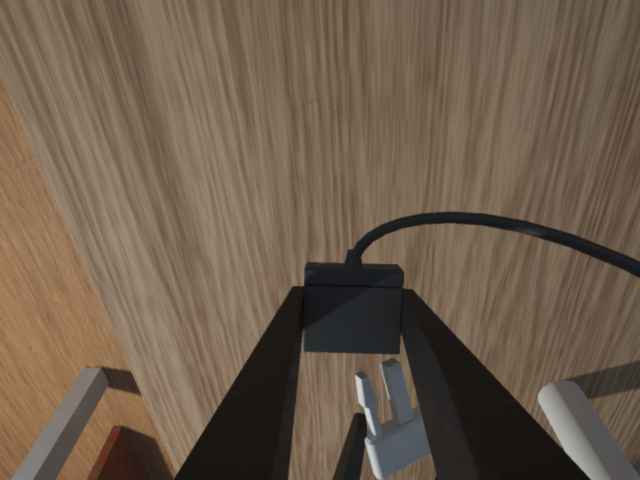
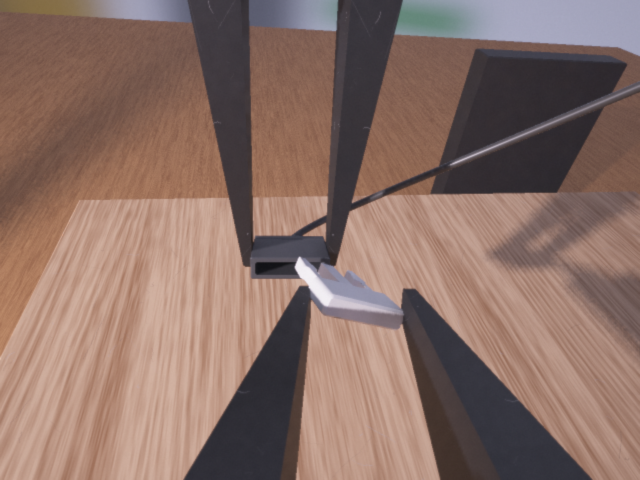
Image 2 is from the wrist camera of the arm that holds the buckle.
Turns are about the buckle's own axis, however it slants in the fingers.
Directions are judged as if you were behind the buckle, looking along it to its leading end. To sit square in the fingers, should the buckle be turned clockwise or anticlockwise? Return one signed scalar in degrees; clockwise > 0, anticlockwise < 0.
-23
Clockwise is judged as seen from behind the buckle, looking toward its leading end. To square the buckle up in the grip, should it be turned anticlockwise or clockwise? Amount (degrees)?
Anticlockwise, 23°
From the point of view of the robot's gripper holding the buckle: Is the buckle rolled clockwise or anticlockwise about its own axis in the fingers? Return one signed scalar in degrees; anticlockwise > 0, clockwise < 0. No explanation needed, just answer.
-23
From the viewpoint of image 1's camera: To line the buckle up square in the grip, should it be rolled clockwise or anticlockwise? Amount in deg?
Clockwise, 23°
